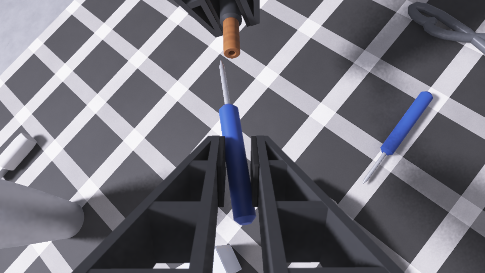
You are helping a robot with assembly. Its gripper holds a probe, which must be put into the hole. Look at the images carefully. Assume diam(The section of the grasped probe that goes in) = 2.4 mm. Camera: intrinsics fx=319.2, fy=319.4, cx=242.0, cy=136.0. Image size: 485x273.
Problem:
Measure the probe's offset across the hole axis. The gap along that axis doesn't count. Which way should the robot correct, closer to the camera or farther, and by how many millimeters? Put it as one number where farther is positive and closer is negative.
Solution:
-2.5 mm

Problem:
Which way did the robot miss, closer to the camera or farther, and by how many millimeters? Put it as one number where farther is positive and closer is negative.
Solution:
+2.5 mm

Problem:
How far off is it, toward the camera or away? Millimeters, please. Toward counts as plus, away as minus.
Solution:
-2.5 mm

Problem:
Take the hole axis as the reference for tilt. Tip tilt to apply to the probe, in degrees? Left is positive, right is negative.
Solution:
-6°

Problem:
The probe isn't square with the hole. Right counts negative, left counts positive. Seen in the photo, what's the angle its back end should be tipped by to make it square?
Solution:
6°

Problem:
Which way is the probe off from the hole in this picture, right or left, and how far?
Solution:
Left, 5.1 mm
